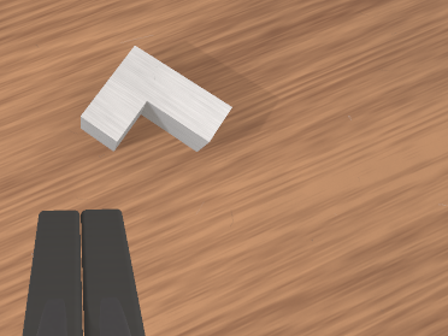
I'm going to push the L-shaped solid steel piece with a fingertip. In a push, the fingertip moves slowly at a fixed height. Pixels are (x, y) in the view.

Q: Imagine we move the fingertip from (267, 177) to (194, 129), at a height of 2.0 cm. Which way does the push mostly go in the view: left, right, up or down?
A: left

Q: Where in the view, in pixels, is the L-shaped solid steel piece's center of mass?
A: (149, 104)

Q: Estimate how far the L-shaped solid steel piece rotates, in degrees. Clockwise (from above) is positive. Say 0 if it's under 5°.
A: 0
